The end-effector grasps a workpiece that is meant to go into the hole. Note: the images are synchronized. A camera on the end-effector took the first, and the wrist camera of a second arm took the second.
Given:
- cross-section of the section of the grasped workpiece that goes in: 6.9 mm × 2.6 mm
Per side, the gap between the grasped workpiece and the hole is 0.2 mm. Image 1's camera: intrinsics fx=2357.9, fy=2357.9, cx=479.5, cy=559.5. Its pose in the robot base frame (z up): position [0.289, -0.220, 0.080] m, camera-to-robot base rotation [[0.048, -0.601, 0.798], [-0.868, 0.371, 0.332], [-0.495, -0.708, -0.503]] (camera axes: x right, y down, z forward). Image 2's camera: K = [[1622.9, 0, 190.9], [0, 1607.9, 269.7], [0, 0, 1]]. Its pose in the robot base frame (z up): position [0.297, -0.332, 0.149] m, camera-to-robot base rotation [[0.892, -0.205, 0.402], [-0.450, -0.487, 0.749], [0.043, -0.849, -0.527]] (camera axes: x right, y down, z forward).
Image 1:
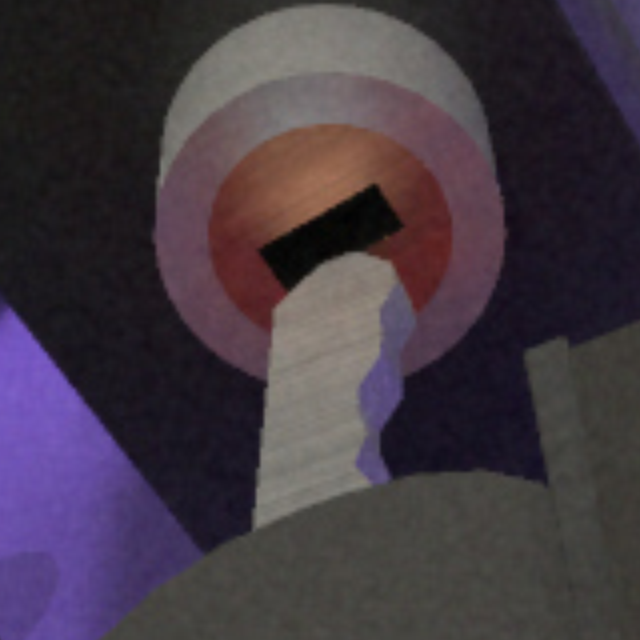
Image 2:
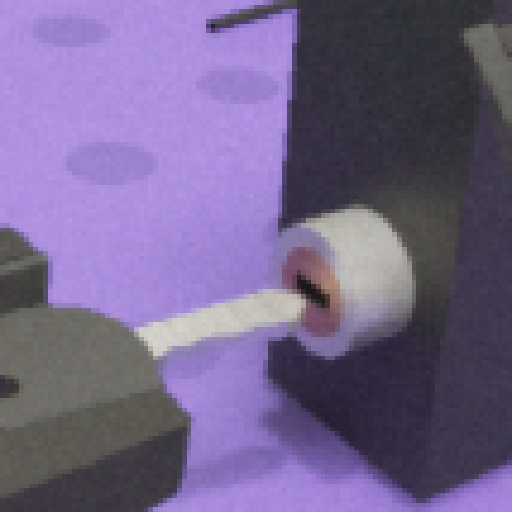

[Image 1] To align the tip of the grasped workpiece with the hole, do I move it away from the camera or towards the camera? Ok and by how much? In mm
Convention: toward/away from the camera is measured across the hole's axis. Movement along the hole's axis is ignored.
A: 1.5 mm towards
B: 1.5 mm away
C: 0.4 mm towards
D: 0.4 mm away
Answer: A
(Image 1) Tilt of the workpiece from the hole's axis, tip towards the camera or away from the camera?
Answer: Towards
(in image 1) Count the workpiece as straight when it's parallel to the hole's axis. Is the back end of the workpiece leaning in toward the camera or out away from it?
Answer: away
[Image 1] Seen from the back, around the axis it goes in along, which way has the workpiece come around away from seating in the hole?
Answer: Clockwise
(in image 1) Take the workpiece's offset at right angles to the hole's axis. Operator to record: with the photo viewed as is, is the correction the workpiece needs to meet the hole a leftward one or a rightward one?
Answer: Leftward
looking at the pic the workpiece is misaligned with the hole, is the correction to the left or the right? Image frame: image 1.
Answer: to the left
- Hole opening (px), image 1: (330, 238)
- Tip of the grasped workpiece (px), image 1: (348, 278)
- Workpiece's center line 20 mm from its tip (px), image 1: (338, 483)
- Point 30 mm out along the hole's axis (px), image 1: (345, 542)
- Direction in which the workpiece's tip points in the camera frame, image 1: [-0.02, -0.57, 0.82]
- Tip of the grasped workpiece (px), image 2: (300, 305)
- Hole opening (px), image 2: (312, 291)
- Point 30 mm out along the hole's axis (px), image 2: (124, 358)
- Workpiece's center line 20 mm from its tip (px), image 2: (172, 345)
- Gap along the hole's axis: 1.8 mm
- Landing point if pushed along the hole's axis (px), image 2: (311, 302)
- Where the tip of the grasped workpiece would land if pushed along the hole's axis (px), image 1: (347, 262)
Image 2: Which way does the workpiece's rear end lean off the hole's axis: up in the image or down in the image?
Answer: Up
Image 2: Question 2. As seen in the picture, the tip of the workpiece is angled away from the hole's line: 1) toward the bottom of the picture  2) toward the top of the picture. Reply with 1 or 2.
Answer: 1
